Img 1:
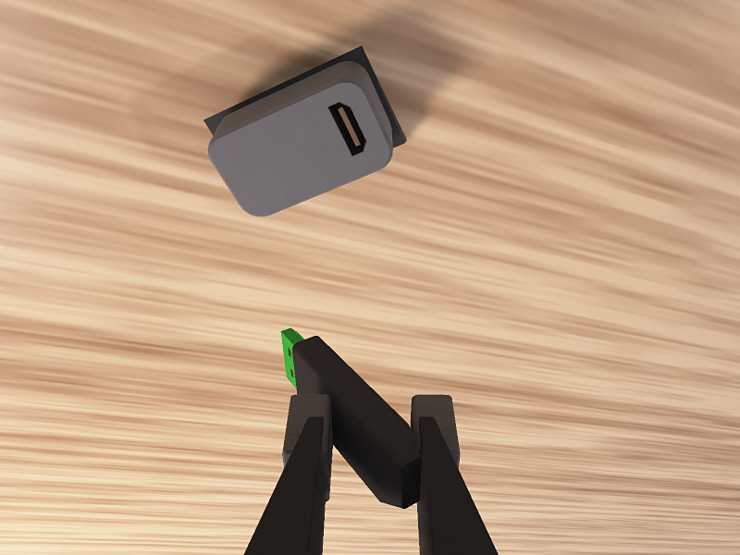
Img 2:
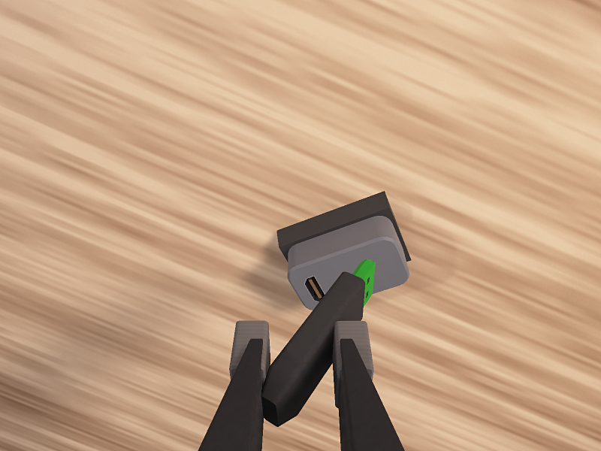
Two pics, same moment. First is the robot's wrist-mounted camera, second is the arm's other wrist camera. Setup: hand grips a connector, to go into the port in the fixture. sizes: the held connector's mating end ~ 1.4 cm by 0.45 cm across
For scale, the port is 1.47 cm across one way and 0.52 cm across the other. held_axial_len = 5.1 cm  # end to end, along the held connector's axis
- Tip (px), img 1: (291, 351)
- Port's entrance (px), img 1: (349, 128)
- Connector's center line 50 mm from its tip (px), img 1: (409, 480)
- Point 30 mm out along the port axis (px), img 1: (345, 179)
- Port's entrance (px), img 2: (315, 290)
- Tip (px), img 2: (367, 275)
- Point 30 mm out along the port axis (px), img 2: (317, 346)
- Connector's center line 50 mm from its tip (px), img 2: (271, 408)
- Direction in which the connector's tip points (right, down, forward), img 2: [0.55, -0.57, 0.61]
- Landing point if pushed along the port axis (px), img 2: (355, 204)
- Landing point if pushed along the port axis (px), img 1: (305, 263)

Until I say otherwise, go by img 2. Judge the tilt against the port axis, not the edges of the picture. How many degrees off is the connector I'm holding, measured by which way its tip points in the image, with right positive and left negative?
33°

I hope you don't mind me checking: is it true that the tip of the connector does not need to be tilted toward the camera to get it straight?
Yes

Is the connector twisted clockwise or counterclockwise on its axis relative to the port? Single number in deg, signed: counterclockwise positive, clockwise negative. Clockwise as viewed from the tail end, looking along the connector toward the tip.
-24

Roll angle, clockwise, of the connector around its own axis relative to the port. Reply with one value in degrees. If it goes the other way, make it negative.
24

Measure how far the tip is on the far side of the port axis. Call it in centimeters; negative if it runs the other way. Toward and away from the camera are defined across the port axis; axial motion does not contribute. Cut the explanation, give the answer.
-4.07

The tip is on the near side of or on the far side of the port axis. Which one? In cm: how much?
Near side, 4.07 cm

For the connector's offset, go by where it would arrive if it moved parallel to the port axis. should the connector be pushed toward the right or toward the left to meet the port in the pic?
toward the left

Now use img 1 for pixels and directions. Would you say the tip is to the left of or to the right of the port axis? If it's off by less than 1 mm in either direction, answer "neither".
Left

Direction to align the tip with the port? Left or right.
Right
